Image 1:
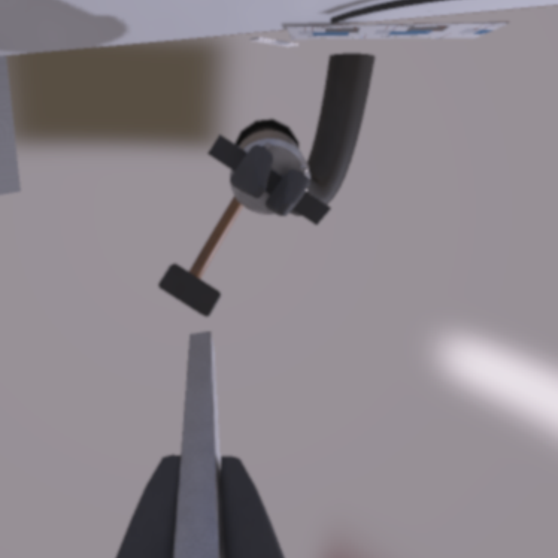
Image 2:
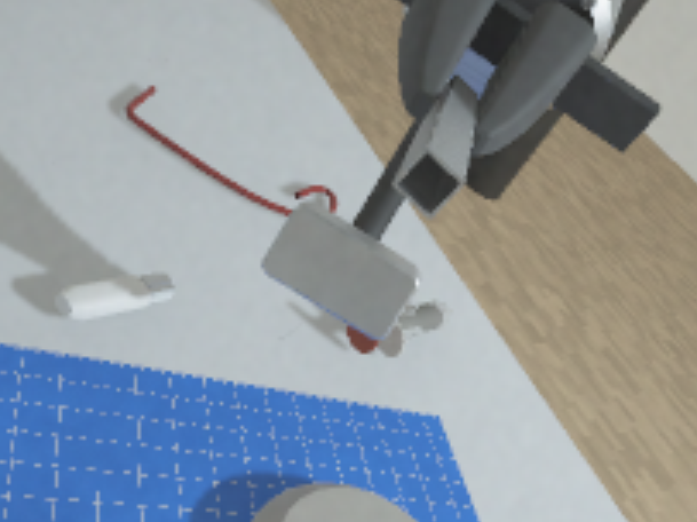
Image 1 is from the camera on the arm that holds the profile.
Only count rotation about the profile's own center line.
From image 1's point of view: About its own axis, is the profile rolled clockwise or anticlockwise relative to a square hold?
anticlockwise
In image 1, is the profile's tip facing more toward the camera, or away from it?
away
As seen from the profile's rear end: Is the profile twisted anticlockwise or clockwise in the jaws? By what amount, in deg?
anticlockwise, 11°
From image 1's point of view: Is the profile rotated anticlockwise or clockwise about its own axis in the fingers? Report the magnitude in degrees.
anticlockwise, 11°
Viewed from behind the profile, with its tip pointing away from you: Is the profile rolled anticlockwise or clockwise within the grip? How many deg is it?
anticlockwise, 11°
